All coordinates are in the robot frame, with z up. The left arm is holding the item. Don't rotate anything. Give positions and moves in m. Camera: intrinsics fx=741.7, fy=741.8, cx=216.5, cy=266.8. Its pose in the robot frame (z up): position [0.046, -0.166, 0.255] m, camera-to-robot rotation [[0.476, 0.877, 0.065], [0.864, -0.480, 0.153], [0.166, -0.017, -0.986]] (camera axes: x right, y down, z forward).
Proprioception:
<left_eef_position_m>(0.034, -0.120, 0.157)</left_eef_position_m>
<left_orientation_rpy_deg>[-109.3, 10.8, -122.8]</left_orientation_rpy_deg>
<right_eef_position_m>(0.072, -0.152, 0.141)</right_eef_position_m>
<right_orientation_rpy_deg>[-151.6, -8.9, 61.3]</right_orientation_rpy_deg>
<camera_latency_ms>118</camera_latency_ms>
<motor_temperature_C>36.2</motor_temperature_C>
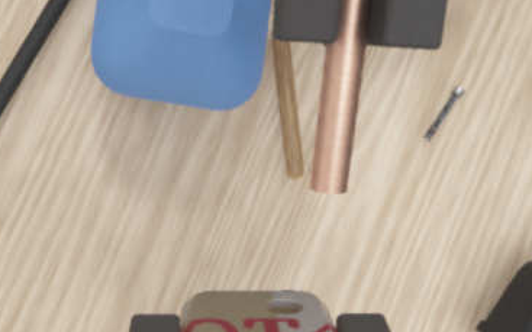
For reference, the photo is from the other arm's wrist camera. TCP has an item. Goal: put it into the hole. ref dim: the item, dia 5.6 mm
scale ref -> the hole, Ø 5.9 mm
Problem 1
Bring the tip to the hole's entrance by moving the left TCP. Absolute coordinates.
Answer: (0.047, -0.133, 0.150)
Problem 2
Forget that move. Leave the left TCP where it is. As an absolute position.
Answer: (0.034, -0.120, 0.157)
